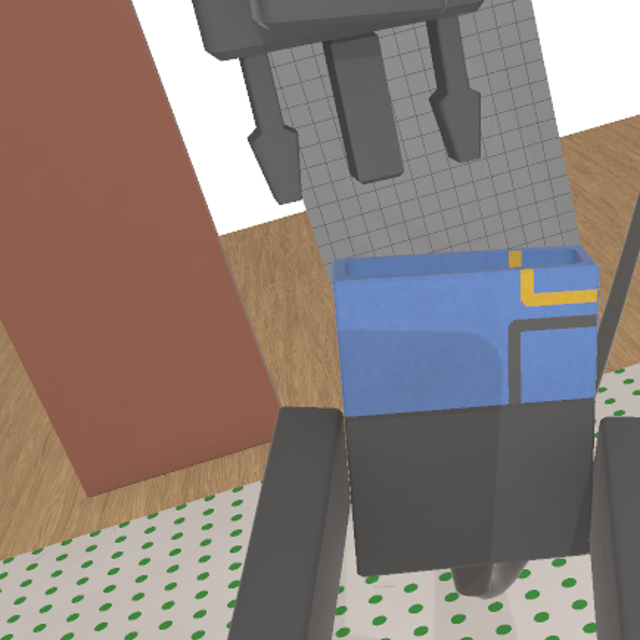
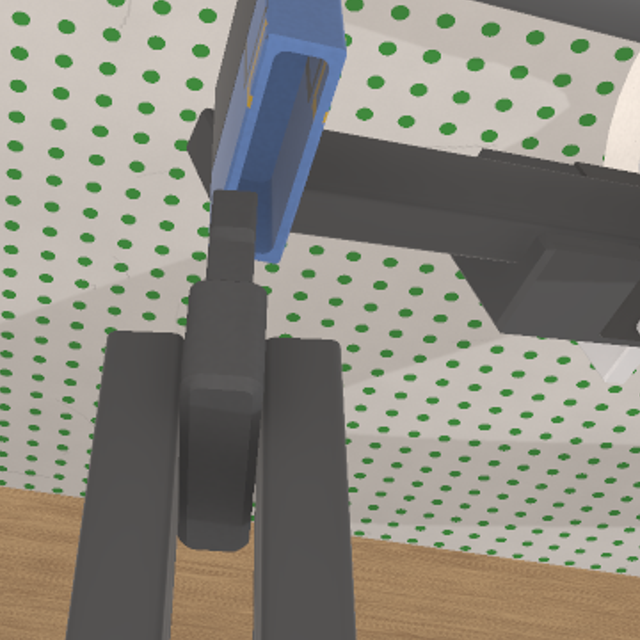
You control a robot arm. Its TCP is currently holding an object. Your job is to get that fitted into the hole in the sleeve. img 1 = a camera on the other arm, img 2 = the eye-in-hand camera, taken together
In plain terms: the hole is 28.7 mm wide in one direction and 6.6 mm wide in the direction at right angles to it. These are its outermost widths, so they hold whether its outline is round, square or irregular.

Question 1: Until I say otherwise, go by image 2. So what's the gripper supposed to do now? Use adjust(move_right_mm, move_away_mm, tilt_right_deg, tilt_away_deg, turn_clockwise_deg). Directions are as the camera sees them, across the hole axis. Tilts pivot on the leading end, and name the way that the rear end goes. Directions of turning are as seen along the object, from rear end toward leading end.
adjust(5.0, -8.6, 2, -8, 10)
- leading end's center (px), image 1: (377, 177)
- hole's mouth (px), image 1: (463, 262)
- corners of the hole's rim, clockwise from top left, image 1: (343, 261), (573, 247), (585, 262), (345, 277)
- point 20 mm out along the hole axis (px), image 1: (459, 90)
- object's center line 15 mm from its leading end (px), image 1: (350, 44)
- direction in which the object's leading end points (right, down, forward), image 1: [0.15, 0.88, 0.45]
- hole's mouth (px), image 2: (273, 158)
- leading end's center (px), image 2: (231, 266)
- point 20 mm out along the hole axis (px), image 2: (275, 260)
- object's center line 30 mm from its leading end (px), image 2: (217, 473)
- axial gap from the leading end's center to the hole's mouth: 10.0 mm
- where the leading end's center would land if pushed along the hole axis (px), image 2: (232, 217)
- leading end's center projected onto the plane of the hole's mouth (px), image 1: (382, 259)

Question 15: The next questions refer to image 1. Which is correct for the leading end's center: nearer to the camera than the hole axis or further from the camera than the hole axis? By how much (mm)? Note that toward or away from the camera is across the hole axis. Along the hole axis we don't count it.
further, 2.1 mm

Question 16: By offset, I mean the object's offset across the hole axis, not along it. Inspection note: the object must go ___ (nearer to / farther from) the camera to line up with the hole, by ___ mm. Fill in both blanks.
Nearer to, 2.1 mm
